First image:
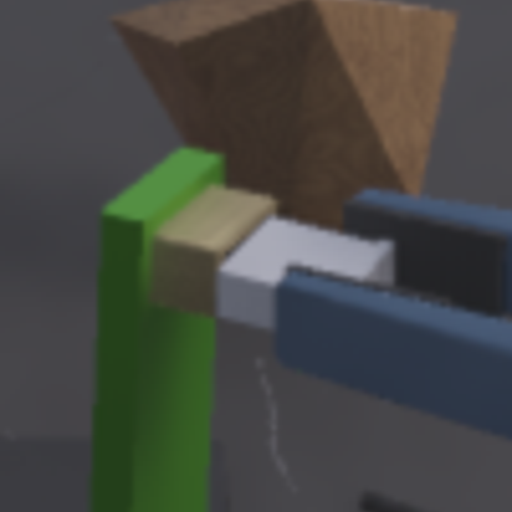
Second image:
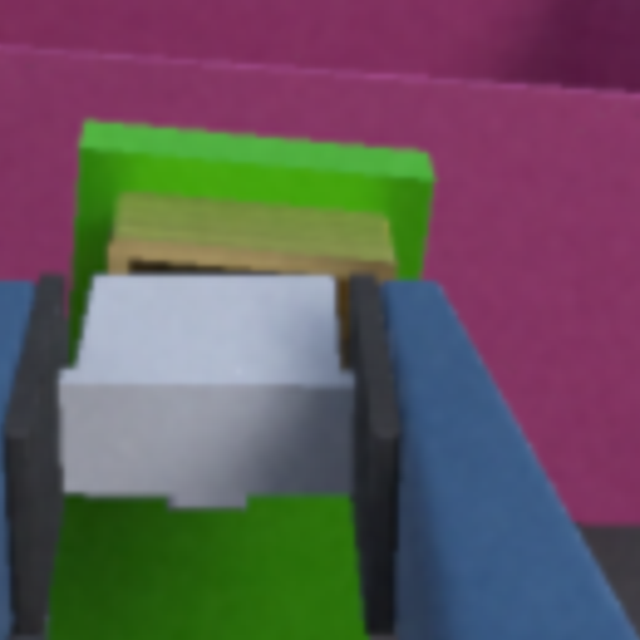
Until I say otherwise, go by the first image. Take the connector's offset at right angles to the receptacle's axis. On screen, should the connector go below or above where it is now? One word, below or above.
above
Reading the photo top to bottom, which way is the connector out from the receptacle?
Toward the bottom
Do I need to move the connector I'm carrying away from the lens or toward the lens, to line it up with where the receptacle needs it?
I need to move it away from the lens.
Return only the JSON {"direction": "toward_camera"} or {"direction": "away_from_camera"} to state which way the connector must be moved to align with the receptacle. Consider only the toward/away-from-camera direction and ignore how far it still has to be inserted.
{"direction": "away_from_camera"}
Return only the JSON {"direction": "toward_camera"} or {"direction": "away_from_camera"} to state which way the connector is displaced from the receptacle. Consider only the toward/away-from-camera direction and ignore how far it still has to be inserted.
{"direction": "toward_camera"}
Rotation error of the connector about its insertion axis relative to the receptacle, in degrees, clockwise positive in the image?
-5
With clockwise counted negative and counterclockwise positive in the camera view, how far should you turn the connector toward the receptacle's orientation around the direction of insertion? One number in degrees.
-5°
